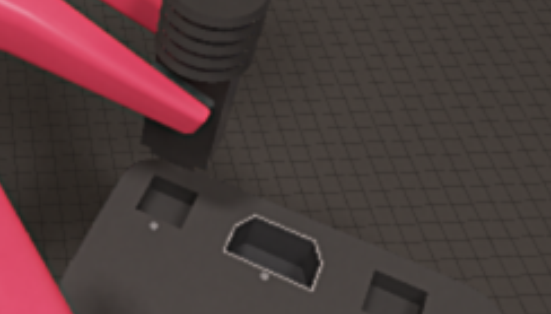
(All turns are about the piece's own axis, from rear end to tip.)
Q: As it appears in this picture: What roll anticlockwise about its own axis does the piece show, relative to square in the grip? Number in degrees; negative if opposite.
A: 0
